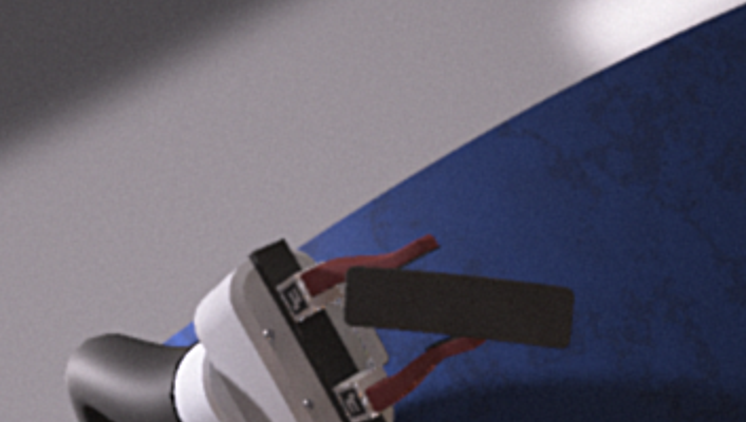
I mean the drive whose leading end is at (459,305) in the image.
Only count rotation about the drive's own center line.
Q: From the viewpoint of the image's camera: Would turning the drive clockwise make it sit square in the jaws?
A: no
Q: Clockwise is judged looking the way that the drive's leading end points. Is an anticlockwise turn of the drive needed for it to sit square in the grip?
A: no
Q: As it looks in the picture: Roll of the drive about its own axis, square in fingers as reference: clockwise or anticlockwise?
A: clockwise
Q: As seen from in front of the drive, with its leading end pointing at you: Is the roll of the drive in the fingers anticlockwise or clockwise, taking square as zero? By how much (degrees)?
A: clockwise, 32°
